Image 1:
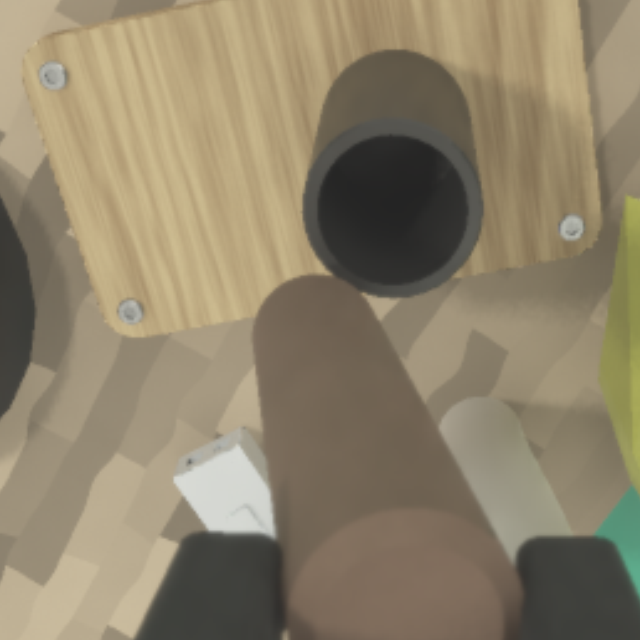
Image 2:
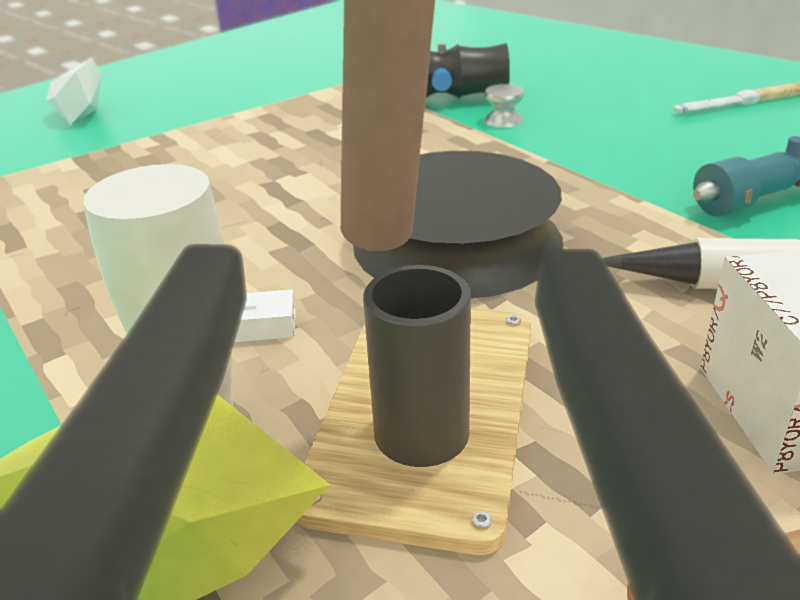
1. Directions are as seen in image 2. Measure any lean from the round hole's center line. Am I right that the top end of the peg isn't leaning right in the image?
No
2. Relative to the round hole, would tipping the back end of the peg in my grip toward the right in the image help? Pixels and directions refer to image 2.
No
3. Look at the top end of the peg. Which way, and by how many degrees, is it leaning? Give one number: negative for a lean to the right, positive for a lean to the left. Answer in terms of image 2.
-6°
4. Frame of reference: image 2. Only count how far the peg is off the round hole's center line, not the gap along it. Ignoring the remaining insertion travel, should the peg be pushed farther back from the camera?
No.
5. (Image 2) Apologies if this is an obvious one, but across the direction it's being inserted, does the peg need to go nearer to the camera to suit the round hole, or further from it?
nearer
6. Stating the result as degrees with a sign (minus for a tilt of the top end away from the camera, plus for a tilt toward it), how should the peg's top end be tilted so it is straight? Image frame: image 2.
-11°
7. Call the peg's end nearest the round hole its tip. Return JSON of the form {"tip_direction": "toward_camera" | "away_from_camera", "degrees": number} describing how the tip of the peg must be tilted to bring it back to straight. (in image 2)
{"tip_direction": "toward_camera", "degrees": 11}
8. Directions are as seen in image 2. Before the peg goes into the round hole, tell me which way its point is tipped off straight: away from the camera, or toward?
Away
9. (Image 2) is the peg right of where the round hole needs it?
no
